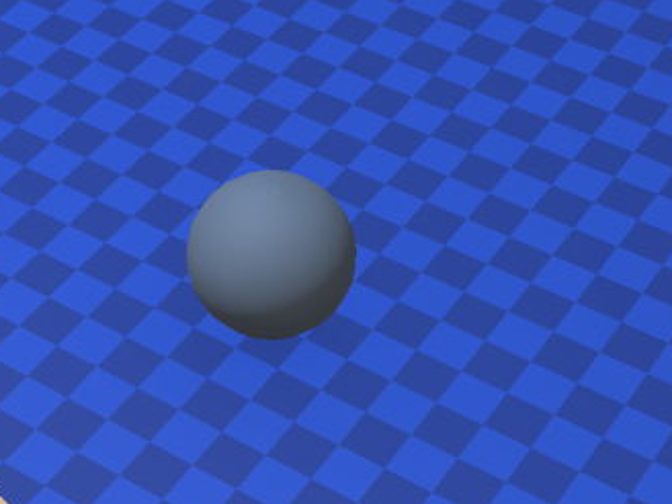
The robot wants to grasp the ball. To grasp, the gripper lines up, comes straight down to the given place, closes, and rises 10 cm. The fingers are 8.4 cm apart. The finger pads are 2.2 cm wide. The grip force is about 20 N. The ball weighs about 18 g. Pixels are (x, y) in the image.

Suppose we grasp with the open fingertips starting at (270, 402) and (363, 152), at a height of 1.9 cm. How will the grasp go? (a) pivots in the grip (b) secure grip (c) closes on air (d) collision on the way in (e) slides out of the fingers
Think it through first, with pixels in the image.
Way in: clear.
The fingers overlap it by 1.9 cm from their tips.
Width at the pads: 3.7 cm
Once gripped, the pads press on it about 10° from head-on.
Weight: about 18 g
Center of mass: (270, 254), 1.0 cm horizontally from the middle of where it's gripped
The pads can hold that.
Answer: b
